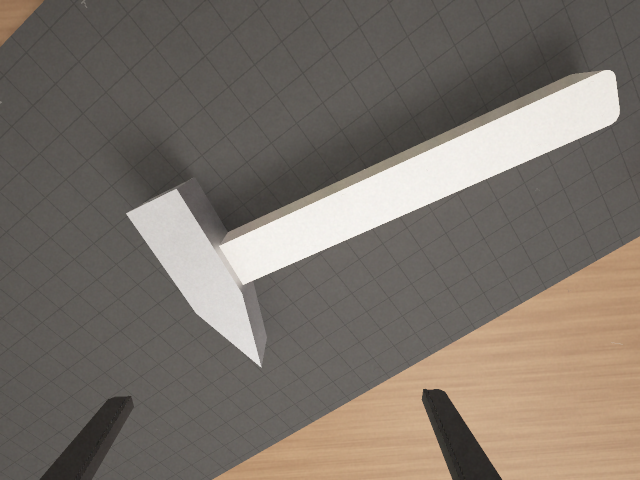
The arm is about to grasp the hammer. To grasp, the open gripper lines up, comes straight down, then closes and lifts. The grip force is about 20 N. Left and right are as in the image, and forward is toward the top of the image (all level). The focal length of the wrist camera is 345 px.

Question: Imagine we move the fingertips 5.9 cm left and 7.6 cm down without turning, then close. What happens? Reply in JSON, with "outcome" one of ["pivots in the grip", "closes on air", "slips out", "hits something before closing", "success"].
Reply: {"outcome": "success"}
